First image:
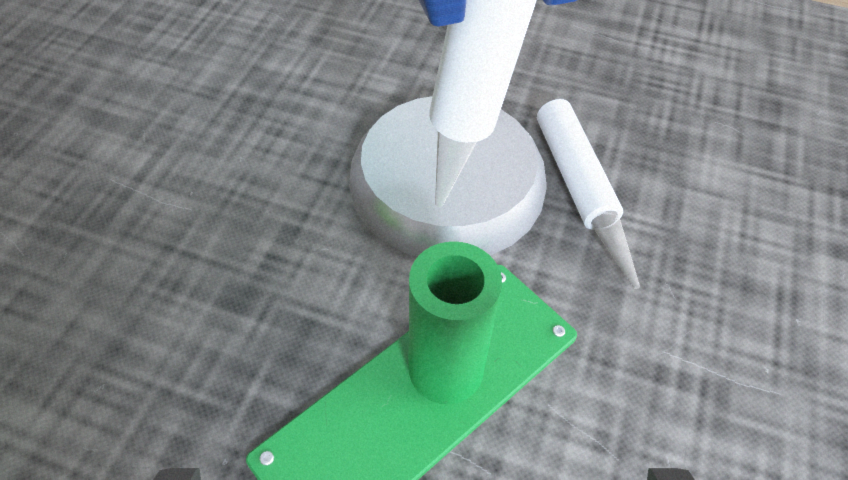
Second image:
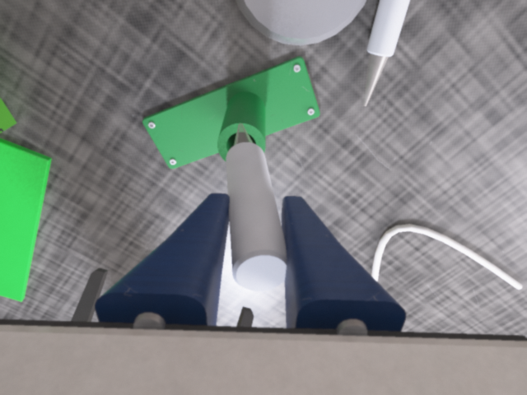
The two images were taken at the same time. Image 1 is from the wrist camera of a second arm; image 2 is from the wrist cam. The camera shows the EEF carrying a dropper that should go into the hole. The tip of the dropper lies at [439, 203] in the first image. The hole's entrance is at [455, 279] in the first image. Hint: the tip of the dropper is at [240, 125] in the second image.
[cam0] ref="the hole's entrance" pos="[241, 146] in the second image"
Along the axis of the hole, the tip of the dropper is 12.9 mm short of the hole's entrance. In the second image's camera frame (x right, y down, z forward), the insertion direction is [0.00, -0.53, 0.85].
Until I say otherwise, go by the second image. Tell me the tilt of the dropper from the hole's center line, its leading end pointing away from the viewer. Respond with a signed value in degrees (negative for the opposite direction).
-2.1
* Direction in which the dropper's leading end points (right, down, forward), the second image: [-0.11, -0.58, 0.81]

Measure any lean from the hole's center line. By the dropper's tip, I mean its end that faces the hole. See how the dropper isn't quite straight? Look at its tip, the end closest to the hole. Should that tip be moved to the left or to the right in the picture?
Right
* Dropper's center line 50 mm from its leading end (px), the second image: [249, 185]
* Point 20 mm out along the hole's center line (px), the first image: [460, 235]
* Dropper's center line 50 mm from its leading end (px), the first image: [479, 55]
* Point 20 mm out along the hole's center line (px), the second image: [239, 163]
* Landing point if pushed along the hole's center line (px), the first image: [437, 232]
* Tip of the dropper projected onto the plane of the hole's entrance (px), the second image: [242, 116]

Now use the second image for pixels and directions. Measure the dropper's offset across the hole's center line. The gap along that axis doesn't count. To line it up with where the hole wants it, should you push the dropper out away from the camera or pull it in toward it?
Push out

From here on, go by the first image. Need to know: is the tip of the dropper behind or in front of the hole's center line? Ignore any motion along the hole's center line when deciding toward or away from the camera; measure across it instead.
Behind

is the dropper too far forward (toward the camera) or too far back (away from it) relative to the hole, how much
too far back, 15.0 mm
